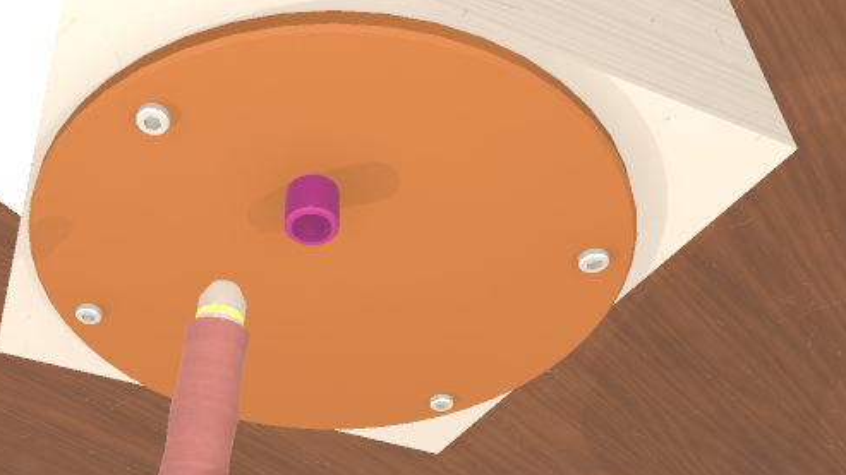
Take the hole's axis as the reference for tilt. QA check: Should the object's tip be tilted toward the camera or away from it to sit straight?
The tip should be tilted 6° away from the camera.
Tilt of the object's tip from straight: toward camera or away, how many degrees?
Toward, 6°
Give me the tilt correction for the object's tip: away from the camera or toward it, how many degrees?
Away from the camera, 6°
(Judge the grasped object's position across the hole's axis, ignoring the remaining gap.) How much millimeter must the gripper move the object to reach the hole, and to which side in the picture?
12.3 mm to the right
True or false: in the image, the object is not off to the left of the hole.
False
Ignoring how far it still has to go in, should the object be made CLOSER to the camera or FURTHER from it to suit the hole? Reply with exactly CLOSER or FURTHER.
FURTHER
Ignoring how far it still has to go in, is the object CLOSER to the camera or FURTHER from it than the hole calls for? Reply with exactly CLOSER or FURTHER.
CLOSER
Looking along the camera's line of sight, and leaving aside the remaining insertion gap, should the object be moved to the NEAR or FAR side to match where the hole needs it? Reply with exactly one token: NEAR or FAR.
FAR
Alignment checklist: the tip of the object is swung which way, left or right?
right
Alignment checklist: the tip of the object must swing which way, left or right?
left
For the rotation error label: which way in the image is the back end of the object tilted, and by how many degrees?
Left, 3°
